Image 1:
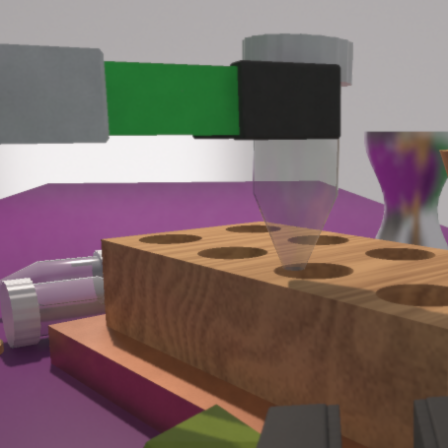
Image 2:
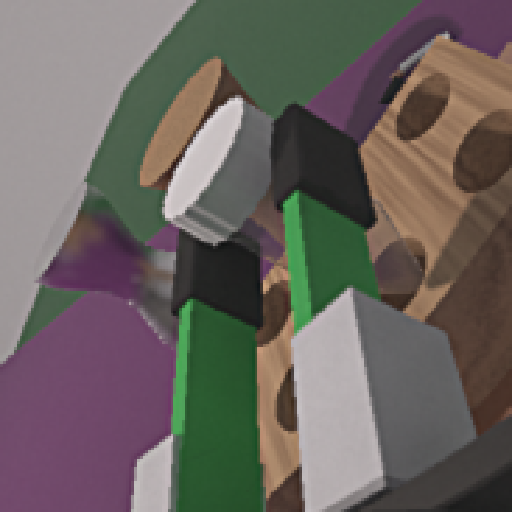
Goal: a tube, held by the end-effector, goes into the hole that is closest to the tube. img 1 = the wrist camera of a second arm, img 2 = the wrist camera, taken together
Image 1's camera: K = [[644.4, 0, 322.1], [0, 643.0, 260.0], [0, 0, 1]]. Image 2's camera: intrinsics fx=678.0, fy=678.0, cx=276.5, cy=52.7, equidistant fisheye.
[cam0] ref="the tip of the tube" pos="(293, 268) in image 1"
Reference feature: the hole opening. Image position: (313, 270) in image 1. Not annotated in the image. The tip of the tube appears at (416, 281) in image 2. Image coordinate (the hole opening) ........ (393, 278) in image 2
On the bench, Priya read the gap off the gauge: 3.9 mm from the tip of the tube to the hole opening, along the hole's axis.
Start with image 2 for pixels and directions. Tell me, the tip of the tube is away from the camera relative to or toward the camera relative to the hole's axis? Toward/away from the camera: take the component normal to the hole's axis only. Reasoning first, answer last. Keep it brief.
Image 2: tip at (416, 281), hole at (393, 278)
Image 1: tip at (293, 268), hole at (313, 270)
Let g be the gap along the axis, d the offset away from image 2's camera, and s the offset downward in image 2
s ≈ -2.4 mm
In image 2 it looks -6.4 mm out along the axis: 0.82 g + 0.57 d = -6.4
In image 1 it looks -6.7 mm across the axis (right is positive): 0.53 d - 0.85 s = -6.7
Solving: g = 3.7 mm, d = -16.5 mm
Final answer: toward
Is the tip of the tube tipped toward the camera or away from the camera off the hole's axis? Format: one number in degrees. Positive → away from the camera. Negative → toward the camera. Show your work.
If it were straight, the tube would be seen about 53° from end-on
It's seen about 54° from end-on
Its rear end leans 54 - 53 = 1° away from the camera, so its tip points toward the camera
Final answer: -1
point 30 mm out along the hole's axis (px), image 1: (313, 188)
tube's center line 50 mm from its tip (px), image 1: (296, 118)
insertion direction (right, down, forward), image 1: [0.00, 0.98, 0.19]
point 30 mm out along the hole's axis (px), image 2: (319, 239)
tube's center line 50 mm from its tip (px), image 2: (278, 203)
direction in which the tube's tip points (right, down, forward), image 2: [0.80, 0.54, 0.26]
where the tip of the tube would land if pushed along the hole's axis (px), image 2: (425, 286)
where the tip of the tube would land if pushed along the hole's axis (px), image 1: (293, 279)
